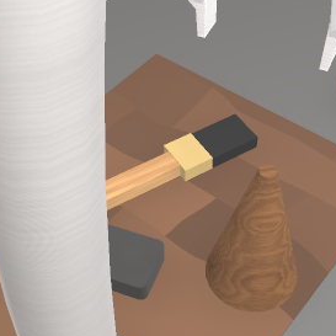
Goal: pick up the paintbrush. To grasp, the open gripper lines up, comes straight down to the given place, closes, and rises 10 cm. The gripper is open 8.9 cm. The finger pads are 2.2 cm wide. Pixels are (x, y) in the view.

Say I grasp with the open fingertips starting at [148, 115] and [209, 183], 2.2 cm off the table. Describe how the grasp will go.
The fingers miss it, and close on air.
